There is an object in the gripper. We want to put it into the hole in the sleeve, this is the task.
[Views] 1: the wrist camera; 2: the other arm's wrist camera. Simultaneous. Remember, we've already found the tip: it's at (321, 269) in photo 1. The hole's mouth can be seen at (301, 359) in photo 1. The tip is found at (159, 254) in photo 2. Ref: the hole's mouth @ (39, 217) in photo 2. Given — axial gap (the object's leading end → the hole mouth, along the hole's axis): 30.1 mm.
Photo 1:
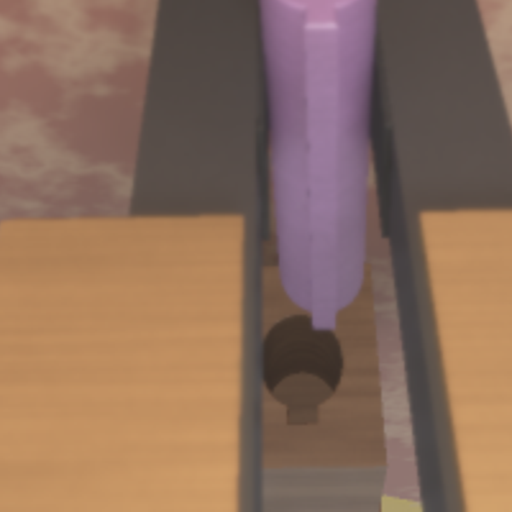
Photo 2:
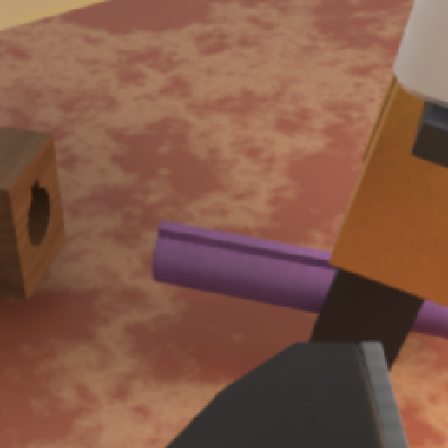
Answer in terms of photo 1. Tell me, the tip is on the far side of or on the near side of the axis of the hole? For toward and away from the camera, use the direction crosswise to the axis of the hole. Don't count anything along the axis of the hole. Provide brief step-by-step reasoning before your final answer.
Photo 1: tip at (321, 269), hole at (301, 359)
Photo 2: tip at (159, 254), hole at (39, 217)
Let g be the gap along the axis, d the offset away from photo 1's camera, and s the offset to the right in photo 1
s ≈ 3.4 mm
In photo 1 it looks 11.3 mm out along the axis: 0.28 g + 0.96 d - 0.03 s = 11.3
In photo 2 it looks 27.5 mm out along the axis: 0.93 g + 0.21 d - 0.31 s = 27.5
Solving: g = 30.0 mm, d = 3.1 mm
Answer: Far side

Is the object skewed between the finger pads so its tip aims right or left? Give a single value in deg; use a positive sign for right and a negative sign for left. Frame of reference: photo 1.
0

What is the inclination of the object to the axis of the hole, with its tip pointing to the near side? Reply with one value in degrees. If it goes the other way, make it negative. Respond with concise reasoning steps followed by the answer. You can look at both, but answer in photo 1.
Tip at (321, 269)
50 mm back along its center line: (318, 77)
If it were straight, that would be at (322, 100)
The difference has a component of 23.7 px to the far side
At about 8.02 px/mm, that's 23.7 / 8.02 = 3.0 mm
Its tail end leans asin(3.0 / 50) = 3° that way, so its tip points to the near side
Answer: 3
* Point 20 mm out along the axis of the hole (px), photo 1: (299, 317)
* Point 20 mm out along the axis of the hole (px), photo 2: (121, 228)
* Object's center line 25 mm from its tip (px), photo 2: (266, 275)
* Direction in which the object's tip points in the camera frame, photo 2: [-0.97, -0.20, 0.15]
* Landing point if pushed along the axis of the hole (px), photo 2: (35, 236)
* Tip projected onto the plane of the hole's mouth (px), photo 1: (321, 338)
